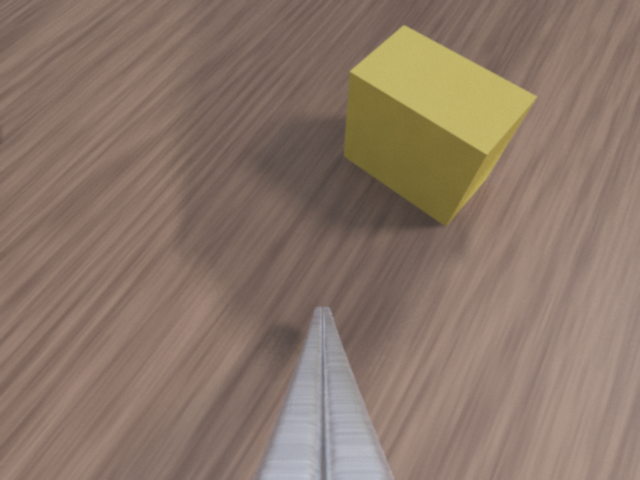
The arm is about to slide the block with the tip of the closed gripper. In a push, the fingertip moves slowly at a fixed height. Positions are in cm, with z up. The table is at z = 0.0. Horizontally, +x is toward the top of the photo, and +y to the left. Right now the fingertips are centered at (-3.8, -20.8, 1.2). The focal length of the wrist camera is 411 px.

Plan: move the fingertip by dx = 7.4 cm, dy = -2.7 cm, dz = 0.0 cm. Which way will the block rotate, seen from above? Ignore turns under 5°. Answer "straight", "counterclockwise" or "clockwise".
clockwise

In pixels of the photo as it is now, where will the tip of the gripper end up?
(387, 137)
